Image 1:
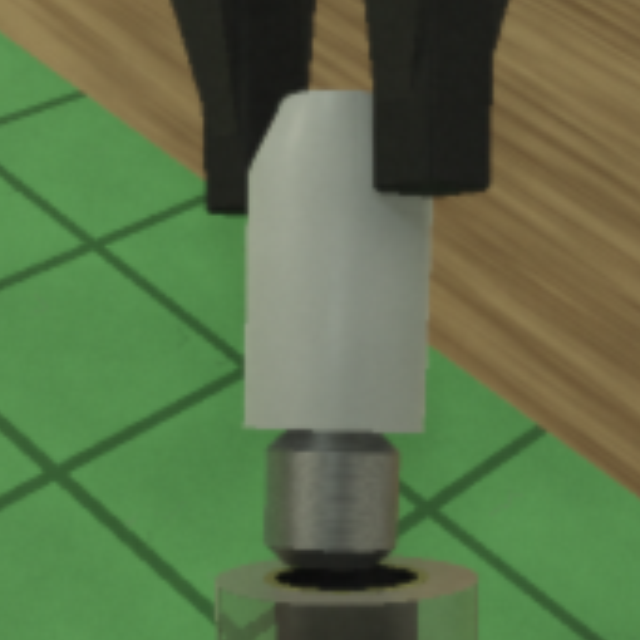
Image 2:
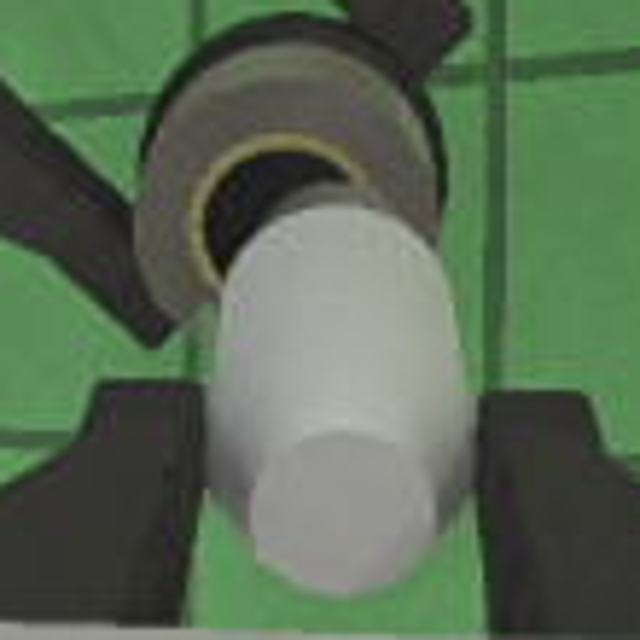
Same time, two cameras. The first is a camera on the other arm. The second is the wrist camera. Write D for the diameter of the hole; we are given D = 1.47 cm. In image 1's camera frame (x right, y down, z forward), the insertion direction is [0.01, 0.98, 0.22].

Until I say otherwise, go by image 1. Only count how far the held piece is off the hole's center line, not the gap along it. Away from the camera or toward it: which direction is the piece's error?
Away from the camera.
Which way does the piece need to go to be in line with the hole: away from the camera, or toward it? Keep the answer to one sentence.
It needs to go toward the camera.
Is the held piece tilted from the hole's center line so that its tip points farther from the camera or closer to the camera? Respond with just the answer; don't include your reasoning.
closer
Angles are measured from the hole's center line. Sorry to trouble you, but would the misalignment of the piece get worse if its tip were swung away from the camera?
No
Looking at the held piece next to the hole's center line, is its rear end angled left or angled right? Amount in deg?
right, 2 deg
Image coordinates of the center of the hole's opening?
(346, 577)
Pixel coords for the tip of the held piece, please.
(329, 564)
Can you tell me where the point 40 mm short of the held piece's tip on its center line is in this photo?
(341, 170)
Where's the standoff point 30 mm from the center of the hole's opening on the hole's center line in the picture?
(342, 274)
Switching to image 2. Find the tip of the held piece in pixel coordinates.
(335, 249)
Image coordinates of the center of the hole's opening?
(285, 228)
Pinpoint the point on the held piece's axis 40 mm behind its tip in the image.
(340, 468)
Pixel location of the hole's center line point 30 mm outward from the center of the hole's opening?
(269, 347)
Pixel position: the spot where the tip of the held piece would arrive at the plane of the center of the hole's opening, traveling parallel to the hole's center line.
(335, 247)
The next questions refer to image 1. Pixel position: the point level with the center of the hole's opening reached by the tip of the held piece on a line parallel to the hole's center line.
(329, 569)
